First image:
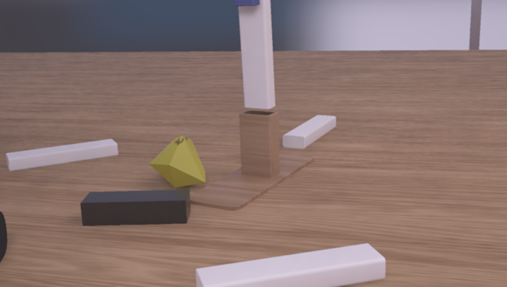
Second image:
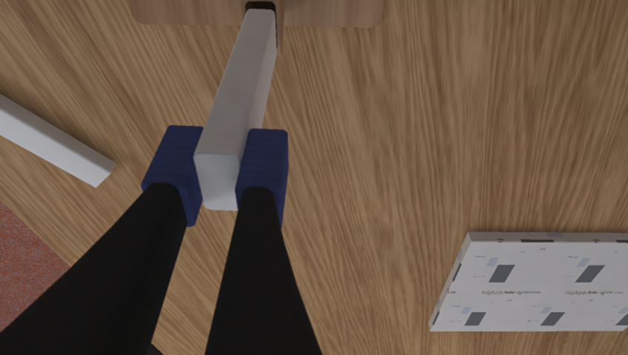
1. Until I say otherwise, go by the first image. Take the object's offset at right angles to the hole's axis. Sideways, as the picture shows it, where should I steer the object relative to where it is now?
Further left

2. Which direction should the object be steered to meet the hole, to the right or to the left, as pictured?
It should be steered to the left.

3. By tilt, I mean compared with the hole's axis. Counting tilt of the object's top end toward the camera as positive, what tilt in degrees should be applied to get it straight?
-2.9°
